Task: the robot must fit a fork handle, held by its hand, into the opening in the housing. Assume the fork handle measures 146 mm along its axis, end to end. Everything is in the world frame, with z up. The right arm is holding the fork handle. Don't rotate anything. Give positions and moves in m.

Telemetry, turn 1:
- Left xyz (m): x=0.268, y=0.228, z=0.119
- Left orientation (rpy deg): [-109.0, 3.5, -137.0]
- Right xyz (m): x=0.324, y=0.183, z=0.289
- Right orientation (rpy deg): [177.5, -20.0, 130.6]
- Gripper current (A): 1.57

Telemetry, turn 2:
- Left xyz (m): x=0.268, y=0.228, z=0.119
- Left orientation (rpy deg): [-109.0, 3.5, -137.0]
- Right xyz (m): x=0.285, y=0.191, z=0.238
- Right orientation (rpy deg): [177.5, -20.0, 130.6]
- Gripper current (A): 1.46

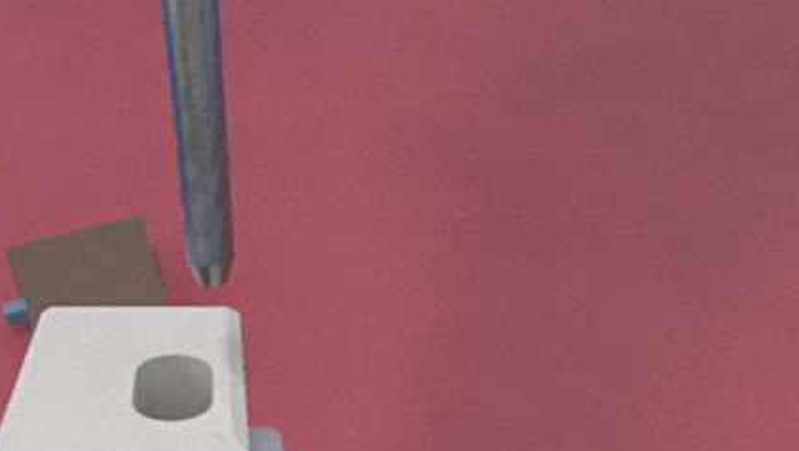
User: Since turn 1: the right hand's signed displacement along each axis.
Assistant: x=-0.039, y=0.008, z=-0.051
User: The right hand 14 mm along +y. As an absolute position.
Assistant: x=0.285, y=0.205, z=0.238
